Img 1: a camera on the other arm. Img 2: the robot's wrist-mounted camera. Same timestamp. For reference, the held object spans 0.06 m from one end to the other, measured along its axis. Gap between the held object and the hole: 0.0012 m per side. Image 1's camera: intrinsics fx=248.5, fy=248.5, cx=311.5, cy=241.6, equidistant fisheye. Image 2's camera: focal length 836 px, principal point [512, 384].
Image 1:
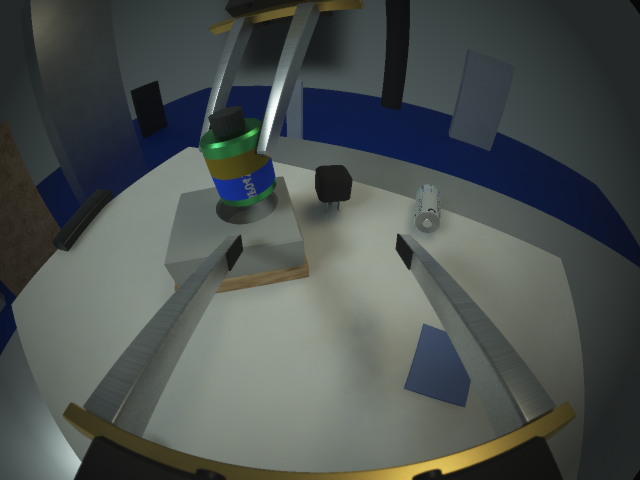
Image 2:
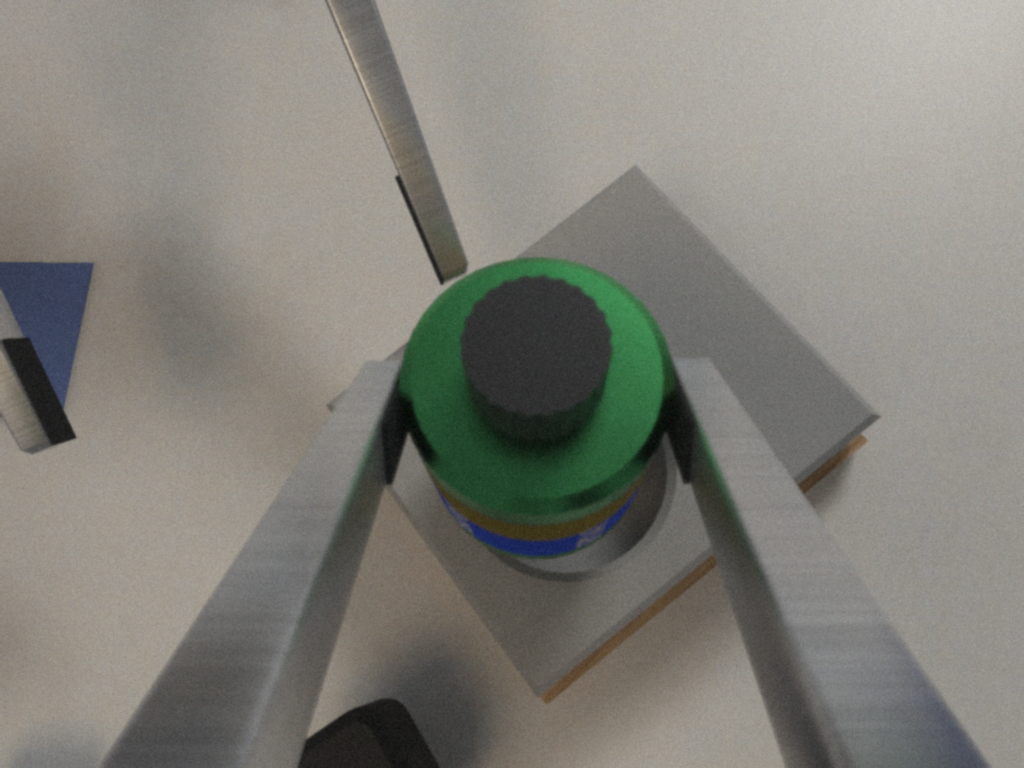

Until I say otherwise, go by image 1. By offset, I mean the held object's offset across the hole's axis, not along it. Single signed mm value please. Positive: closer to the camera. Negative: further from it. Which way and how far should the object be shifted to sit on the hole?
-3.2
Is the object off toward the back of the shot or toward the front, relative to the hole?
Toward the front
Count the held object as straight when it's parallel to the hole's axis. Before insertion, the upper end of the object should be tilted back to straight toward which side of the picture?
Right
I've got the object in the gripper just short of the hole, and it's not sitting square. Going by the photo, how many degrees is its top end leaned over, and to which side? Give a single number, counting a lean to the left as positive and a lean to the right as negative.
7°
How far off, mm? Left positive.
-3.4 mm
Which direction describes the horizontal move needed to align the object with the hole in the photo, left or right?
Left
